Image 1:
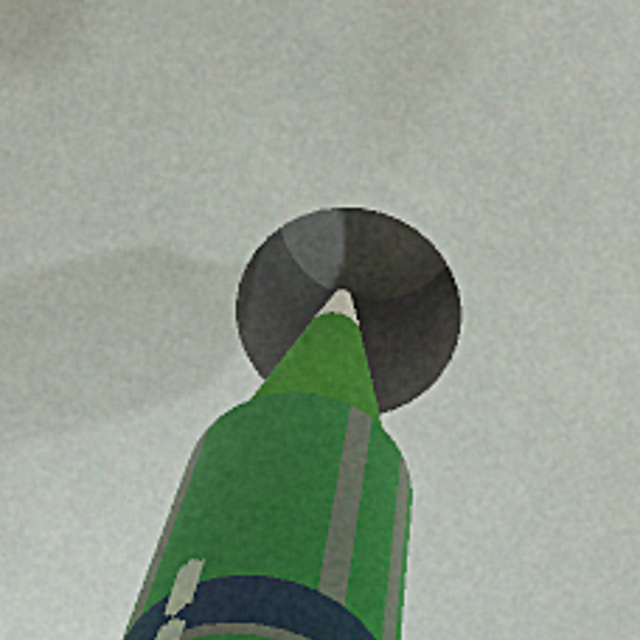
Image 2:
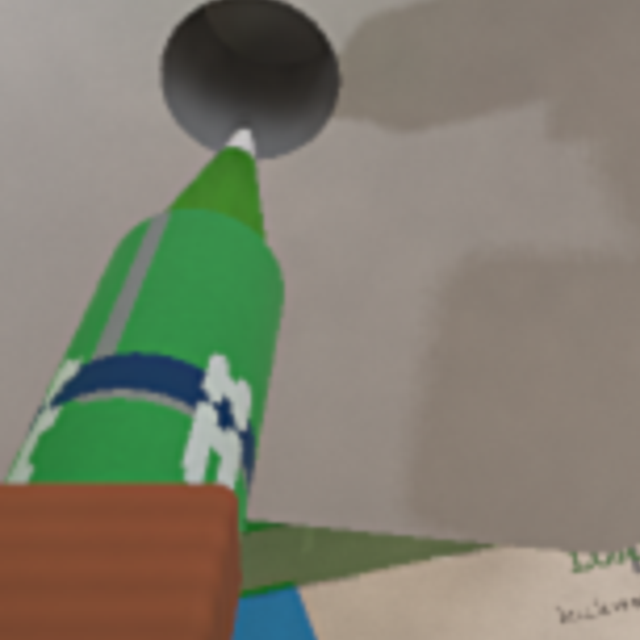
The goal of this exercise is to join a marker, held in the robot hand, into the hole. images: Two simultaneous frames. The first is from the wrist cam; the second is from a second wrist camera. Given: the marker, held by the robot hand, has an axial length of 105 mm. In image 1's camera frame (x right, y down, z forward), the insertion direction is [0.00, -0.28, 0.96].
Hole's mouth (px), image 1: (348,314)
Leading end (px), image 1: (342,297)
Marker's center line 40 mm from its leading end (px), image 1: (287,543)
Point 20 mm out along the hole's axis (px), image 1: (328,406)
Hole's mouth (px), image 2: (250,79)
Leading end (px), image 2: (244,134)
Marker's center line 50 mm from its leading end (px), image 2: (159,401)
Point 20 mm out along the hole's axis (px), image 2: (226,154)
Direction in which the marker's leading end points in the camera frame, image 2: [0.00, -0.31, 0.95]
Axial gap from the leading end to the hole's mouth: 6 mm
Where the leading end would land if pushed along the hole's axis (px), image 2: (251,111)
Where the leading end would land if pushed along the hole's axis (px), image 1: (348,272)

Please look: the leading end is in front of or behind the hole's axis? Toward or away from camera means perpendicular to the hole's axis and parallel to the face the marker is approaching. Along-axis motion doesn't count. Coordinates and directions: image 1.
In front

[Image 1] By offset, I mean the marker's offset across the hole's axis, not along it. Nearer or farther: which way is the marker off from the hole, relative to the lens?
Nearer

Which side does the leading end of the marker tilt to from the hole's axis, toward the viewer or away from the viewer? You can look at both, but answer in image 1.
Toward
